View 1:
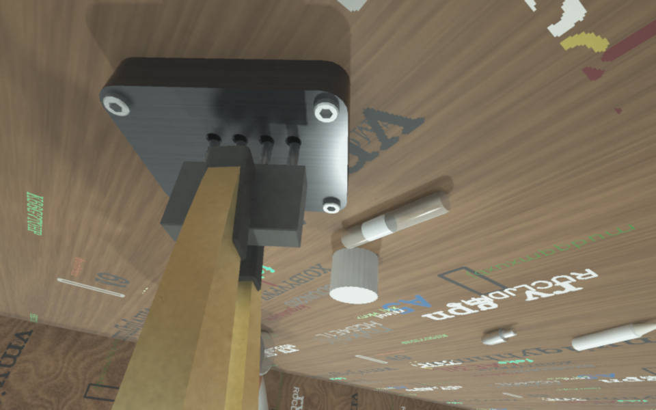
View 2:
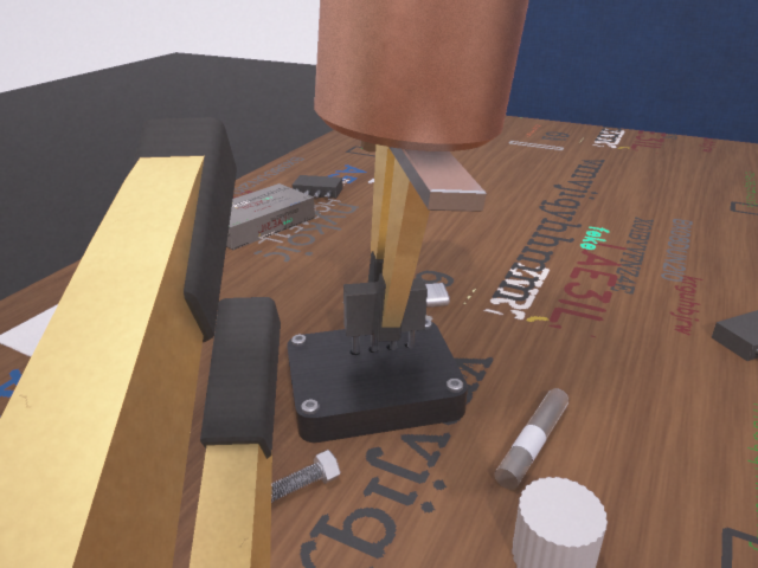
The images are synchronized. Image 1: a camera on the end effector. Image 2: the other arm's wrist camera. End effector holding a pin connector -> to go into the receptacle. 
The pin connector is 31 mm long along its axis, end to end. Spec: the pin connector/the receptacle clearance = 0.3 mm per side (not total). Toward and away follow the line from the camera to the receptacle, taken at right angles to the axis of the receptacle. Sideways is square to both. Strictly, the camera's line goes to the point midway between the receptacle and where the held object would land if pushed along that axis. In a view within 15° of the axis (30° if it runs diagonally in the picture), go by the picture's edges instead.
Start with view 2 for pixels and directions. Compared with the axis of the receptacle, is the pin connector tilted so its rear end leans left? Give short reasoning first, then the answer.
Leading end at [383, 348]
10 mm back along its center line: [384, 329]
If it were straight, that would be at [383, 329]
The difference has a component of 0.7 px right
At about 2.37 px/mm, that's 0.7 / 2.37 = 0.3 mm
Its rear end leans asin(0.3 / 10) = 2° that way, so its leading end points left
So: no

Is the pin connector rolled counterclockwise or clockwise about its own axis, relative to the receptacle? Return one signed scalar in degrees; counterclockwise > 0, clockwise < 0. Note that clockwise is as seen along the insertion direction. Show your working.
Across its leading end, its midline runs from [353, 351] to [414, 345]
Matched to the receptacle, that would run from [353, 352] to [414, 345]
So it's rolled about 2° clockwise
So: -2

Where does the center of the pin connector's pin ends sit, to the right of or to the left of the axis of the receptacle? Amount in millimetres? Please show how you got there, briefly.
Leading end at [383, 348], receptacle at [382, 348]
Gap along the axis ≈ 0.5 mm
Pushed straight in, it lands at [383, 349]
Its miss has a component of 1.2 px right
Scale that way ≈ 2.32 px/mm
Offset = 1.2 / 2.32 = 0.5 mm
So: right, 0.5 mm

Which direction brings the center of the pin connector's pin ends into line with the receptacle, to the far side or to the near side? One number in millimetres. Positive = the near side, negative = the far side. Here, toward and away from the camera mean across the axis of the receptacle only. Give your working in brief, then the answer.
View 2: leading end at [383, 348], receptacle at [382, 348]
View 1: leading end at [254, 144], receptacle at [253, 140]
Let g be the gap along the axis, d the offset away from view 2's camera, and s the offset to the right in view 2
s ≈ 0.5 mm
In view 2 it looks -0.2 mm out along the axis: 0.81 g + 0.59 d = -0.2
In view 1 it looks 1.1 mm out along the axis: 0.75 g - 0.65 d - 0.13 s = 1.1
Solving: g = 0.6 mm, d = -1.1 mm
So: -1.1
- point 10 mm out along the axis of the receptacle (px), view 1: [245, 166]
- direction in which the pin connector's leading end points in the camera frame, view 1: [0.06, -0.83, 0.56]
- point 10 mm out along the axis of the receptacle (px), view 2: [382, 329]
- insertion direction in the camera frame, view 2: [0.01, 0.86, 0.50]
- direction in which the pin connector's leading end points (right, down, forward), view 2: [-0.02, 0.87, 0.50]
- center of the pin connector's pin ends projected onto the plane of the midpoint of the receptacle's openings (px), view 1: [255, 143]
